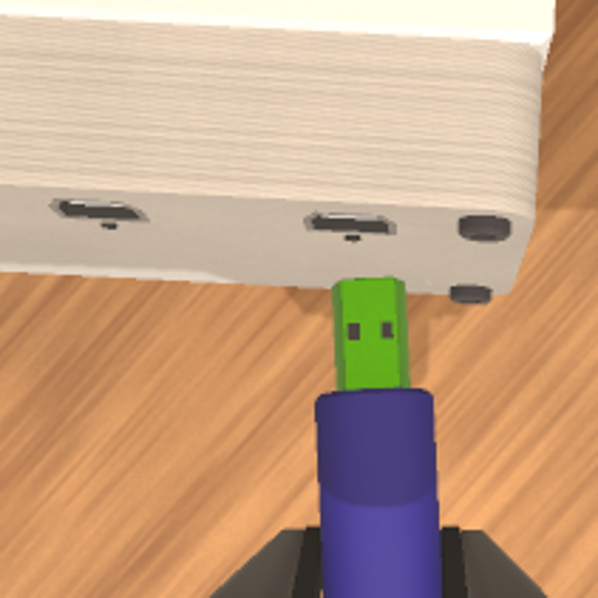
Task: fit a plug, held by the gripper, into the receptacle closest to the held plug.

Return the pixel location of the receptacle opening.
(349, 223)
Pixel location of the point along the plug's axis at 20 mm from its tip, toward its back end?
(377, 468)
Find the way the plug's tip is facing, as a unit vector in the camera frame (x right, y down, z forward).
[-0.05, -1.00, 0.03]
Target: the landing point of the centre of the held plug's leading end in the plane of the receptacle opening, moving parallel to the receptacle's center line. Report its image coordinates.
(372, 210)
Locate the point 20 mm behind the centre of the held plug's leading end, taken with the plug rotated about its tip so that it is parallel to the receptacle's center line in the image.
(358, 468)
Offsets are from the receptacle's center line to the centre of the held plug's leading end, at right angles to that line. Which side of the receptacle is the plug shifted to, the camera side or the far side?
The camera side, 7.2 mm.
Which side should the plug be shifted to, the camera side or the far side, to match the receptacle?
The far side, 7.2 mm.
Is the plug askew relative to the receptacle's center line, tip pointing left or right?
Left
